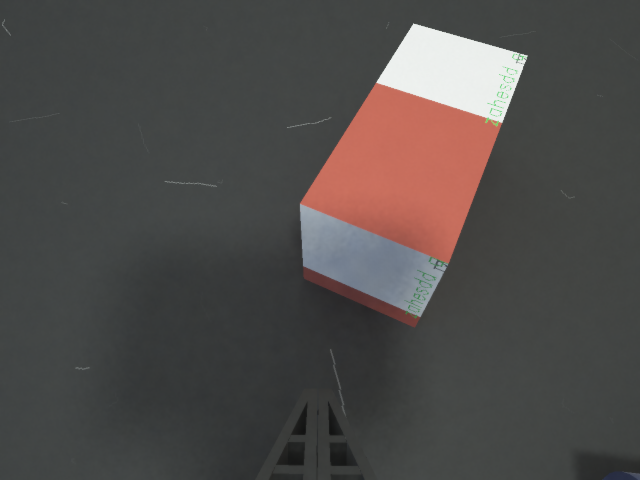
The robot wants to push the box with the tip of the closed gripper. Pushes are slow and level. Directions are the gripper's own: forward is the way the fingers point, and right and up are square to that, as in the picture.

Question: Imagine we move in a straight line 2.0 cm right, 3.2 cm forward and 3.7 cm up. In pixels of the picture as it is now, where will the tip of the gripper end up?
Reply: [394, 226]

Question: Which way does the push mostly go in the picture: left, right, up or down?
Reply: up

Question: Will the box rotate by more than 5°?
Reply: No
